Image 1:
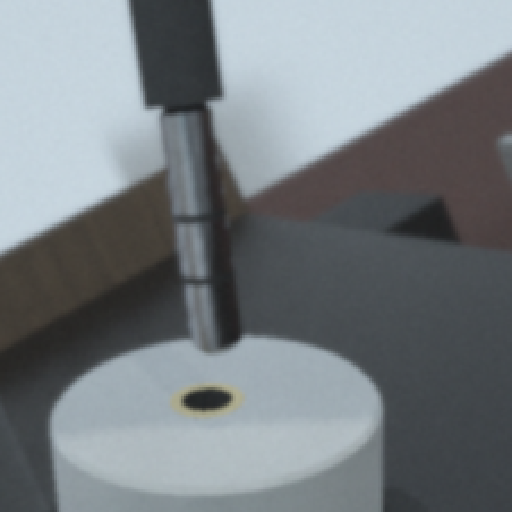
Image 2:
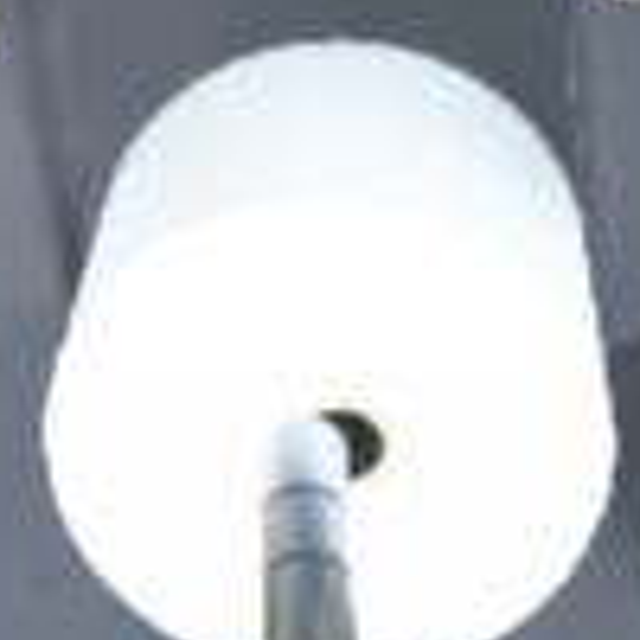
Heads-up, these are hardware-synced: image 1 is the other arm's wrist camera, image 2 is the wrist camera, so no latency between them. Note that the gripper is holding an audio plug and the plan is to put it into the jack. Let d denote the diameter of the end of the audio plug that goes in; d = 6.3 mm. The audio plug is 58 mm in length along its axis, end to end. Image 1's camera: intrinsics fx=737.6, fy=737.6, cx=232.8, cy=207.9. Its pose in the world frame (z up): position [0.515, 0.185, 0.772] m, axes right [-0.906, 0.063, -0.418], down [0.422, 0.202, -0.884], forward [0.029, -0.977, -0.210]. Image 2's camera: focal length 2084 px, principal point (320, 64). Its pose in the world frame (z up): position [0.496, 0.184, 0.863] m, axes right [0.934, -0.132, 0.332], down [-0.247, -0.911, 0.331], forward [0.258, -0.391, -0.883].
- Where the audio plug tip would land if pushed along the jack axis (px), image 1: (222, 423)

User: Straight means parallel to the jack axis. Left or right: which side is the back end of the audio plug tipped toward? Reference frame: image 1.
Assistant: Left

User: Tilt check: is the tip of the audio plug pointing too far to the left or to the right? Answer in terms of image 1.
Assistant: right

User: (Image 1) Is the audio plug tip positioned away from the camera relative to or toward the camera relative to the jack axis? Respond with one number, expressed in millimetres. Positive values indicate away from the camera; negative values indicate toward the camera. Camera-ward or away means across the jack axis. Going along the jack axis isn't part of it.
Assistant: -7.0
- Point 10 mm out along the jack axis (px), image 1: (203, 329)
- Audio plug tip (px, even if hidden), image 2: (300, 447)
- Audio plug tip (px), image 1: (218, 347)

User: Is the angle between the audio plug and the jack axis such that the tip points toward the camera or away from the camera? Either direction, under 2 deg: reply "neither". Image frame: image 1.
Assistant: neither
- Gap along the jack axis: 10.3 mm
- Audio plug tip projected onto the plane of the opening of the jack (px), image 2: (307, 371)

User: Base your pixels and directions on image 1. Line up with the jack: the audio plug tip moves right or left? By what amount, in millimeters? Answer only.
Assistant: Left, 1.9 mm

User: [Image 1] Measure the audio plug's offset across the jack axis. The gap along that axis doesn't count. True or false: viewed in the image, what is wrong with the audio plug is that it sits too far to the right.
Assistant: True
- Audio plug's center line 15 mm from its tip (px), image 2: (306, 575)
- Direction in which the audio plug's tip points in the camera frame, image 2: [-0.04, -0.40, 0.92]
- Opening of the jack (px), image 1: (207, 399)
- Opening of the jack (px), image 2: (341, 445)

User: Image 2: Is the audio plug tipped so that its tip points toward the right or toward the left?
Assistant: Its tip points toward the left.
